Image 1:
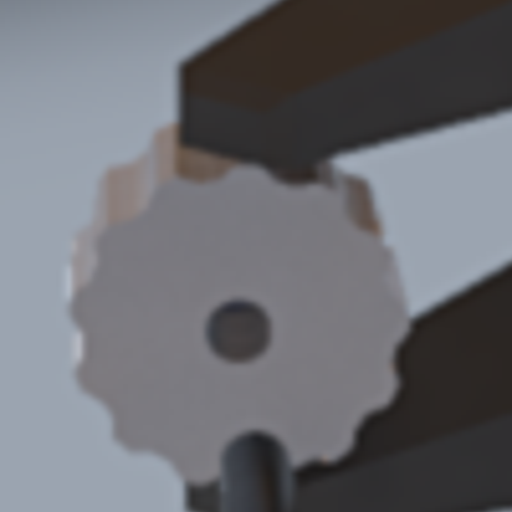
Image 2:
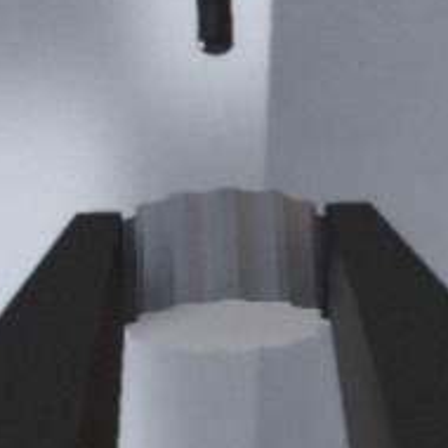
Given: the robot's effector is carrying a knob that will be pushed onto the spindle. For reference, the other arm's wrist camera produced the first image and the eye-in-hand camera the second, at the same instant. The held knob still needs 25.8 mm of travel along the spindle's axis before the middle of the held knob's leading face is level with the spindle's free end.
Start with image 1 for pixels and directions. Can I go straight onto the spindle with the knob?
Yes. It's lined up and straight, so guide it straight on.
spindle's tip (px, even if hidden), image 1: (254, 460)
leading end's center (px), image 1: (239, 331)
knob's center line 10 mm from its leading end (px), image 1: (234, 288)
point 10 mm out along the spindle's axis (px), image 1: (249, 407)
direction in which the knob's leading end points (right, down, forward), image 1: [0.05, 0.48, -0.88]
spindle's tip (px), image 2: (216, 49)
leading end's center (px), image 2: (223, 223)
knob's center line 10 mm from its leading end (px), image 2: (225, 294)
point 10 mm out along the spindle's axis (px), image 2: (218, 115)
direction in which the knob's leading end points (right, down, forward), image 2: [-0.04, -0.96, 0.27]
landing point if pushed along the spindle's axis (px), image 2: (216, 50)
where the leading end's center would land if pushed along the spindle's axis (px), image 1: (252, 460)
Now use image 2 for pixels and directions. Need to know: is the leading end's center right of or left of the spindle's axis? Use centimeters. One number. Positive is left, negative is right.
0.0
